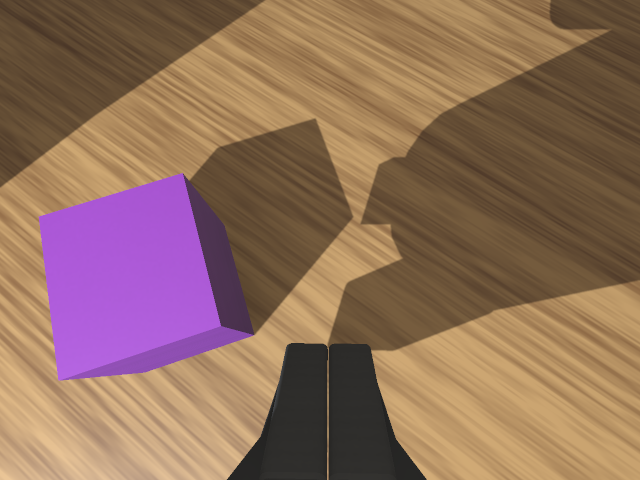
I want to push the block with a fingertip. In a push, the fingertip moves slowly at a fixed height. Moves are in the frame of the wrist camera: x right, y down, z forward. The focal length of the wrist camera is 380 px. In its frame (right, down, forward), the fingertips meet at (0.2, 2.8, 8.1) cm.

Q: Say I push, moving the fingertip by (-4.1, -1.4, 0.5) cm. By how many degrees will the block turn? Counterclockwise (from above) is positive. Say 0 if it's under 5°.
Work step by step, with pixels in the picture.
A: The push goes from (328, 369) to (148, 301).
In the picture, it goes mostly left.
The center of mass is at (161, 284). Projected to the push's height, it's at (166, 286).
The push's line passes below the center of mass.
Pushing left, below the center of mass, turns it clockwise.
Answer: -27

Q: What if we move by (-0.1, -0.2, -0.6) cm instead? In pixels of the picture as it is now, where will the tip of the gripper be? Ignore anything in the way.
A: (321, 371)

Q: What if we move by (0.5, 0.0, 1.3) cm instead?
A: (346, 351)

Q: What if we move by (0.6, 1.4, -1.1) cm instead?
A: (364, 466)
